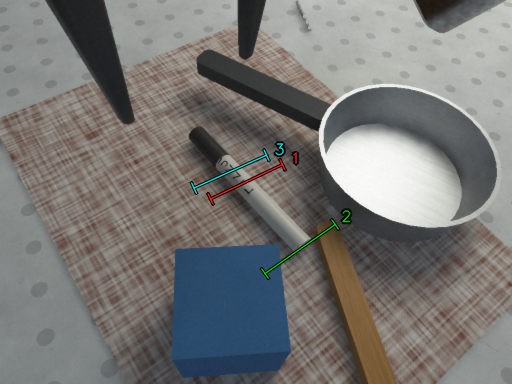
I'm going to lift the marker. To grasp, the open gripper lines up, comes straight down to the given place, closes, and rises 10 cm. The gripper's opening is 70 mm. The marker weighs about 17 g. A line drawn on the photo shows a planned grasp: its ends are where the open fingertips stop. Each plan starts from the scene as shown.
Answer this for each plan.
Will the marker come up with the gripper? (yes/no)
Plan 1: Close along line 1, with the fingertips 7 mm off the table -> yes
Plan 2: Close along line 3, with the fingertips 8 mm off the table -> yes
